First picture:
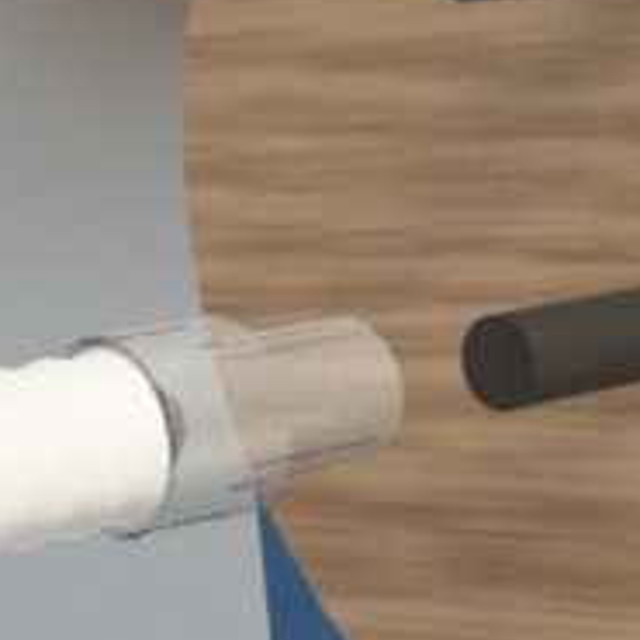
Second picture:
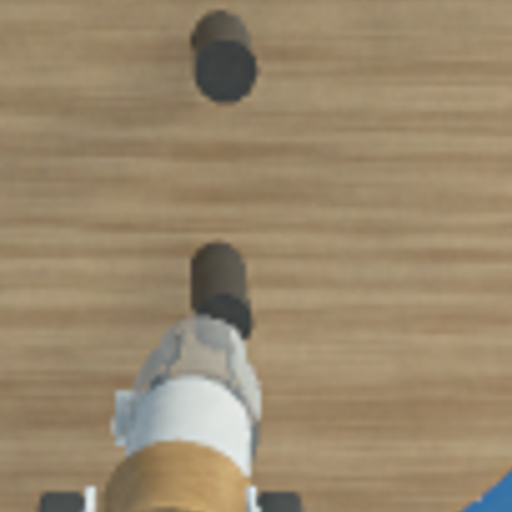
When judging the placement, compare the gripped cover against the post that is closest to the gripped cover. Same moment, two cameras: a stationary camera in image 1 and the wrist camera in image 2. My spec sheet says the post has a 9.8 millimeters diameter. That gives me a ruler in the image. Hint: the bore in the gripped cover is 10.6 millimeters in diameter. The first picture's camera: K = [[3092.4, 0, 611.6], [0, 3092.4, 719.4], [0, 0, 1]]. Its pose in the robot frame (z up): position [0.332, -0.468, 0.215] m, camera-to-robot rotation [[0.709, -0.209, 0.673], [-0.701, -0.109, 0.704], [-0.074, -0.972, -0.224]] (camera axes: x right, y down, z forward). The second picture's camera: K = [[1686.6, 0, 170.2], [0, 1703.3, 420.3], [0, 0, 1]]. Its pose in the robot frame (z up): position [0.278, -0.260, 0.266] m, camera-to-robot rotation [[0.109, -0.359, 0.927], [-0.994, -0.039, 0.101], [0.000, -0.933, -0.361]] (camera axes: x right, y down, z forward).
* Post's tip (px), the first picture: (497, 363)
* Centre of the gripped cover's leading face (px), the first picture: (355, 388)
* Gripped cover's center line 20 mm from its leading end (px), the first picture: (195, 421)
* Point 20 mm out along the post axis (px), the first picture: (358, 391)
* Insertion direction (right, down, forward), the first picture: [0.63, -0.22, 0.75]
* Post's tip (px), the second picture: (222, 323)
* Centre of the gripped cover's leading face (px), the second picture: (201, 358)
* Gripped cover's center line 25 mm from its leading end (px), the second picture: (192, 420)
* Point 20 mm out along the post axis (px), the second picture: (226, 364)
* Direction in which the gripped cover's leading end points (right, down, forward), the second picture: [0.07, -0.37, 0.93]
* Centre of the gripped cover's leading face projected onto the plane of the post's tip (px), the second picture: (200, 325)
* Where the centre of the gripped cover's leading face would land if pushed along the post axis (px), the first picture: (470, 365)

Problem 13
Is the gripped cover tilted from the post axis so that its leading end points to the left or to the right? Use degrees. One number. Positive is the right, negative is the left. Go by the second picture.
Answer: 4

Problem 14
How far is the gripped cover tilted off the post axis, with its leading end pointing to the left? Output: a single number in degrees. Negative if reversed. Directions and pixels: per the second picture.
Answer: -4

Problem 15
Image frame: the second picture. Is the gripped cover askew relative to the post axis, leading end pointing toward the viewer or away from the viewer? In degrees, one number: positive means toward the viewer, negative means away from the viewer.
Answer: 0
